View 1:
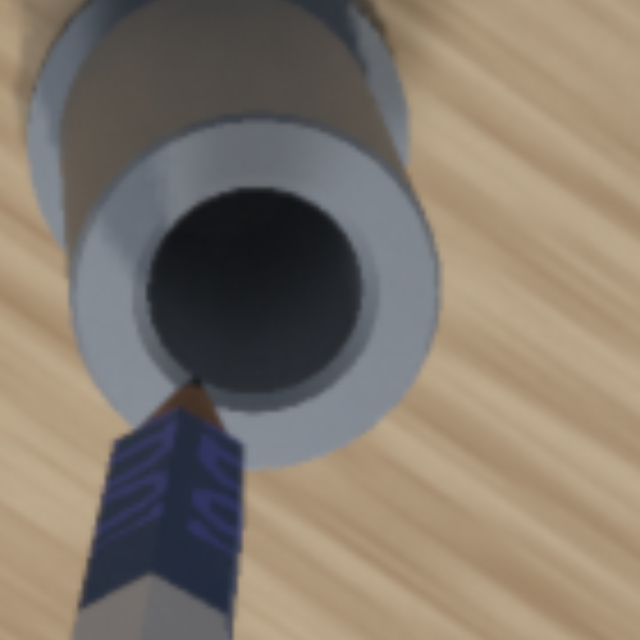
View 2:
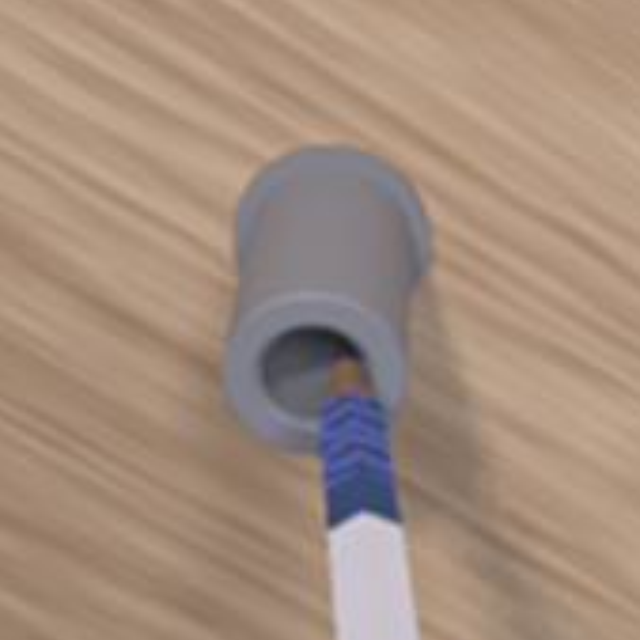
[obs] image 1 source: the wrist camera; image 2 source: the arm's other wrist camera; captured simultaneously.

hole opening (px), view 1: (255, 295)
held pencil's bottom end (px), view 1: (194, 383)
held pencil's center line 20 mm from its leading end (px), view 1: (173, 515)
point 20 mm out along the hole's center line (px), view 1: (284, 413)
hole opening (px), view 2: (314, 378)
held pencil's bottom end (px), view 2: (342, 352)
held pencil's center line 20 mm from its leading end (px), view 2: (354, 449)
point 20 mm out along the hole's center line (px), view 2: (302, 477)
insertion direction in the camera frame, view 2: [0.00, -0.51, 0.86]
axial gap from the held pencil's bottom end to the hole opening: 2.1 mm
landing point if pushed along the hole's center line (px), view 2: (343, 342)
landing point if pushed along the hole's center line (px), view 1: (191, 371)
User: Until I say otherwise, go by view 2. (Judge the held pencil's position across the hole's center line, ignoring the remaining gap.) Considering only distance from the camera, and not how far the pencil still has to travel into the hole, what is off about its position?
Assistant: It is too close to the camera
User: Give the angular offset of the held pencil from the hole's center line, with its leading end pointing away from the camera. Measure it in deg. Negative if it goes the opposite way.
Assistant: 1
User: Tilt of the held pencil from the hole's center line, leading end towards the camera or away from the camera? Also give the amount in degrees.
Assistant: 1 degree away
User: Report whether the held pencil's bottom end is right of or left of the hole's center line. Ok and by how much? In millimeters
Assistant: 2.8 mm right
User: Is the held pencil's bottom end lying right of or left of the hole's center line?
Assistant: right
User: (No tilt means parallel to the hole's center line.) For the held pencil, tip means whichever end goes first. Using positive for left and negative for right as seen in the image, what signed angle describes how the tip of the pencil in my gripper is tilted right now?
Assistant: 6°
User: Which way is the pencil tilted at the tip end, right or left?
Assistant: Left
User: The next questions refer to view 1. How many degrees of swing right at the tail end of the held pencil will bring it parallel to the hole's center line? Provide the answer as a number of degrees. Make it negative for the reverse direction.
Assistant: 6
